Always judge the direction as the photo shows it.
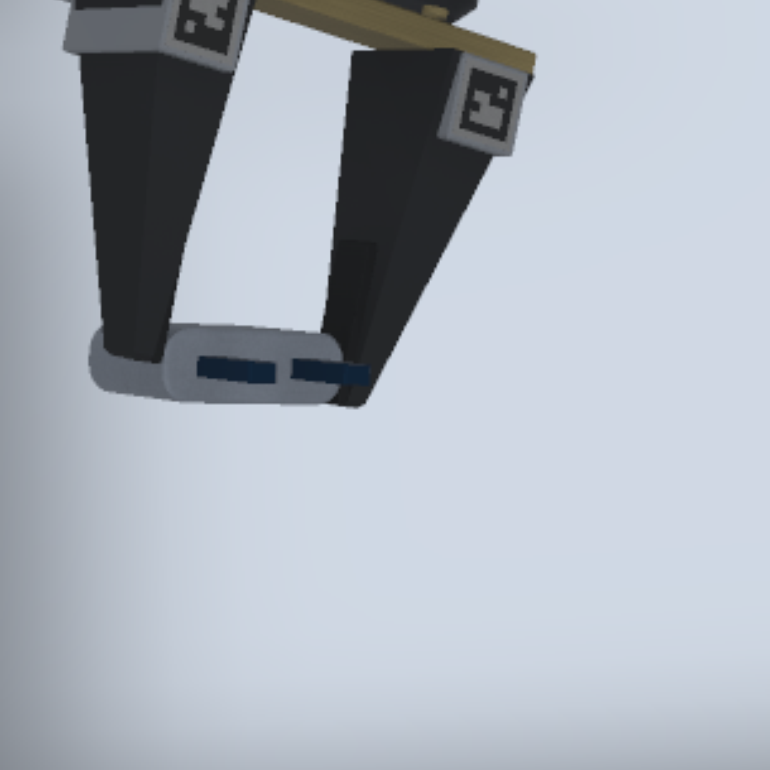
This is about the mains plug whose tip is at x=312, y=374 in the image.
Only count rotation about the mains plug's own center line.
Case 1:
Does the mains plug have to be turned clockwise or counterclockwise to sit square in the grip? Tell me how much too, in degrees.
Clockwise, 9°
